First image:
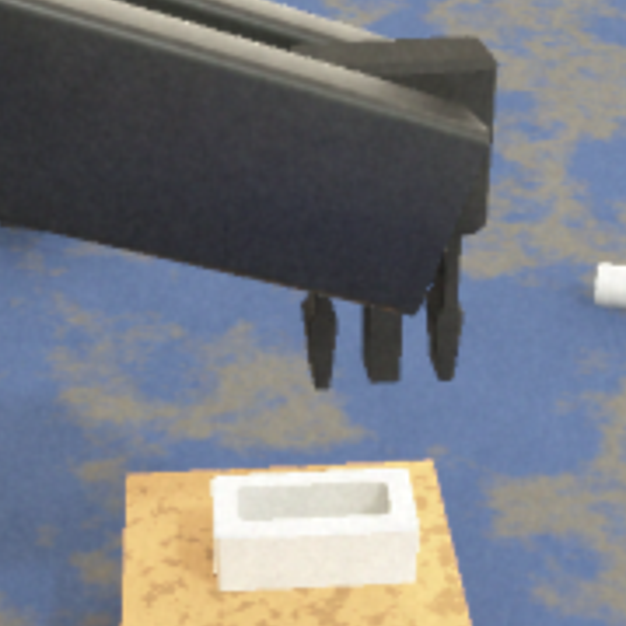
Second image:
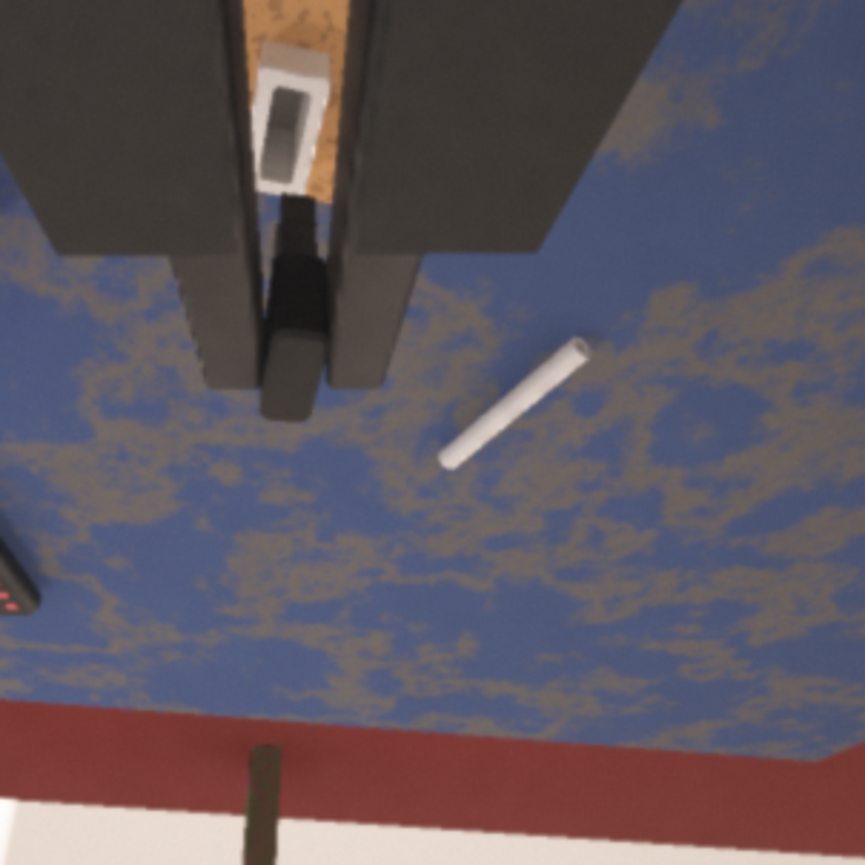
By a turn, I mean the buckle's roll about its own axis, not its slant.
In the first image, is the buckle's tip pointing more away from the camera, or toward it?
away
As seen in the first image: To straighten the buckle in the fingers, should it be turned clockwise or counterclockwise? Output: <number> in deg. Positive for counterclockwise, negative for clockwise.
8
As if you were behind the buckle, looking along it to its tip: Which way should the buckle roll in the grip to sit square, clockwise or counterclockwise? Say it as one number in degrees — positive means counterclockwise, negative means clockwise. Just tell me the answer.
8
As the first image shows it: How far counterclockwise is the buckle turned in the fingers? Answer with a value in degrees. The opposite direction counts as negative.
-8
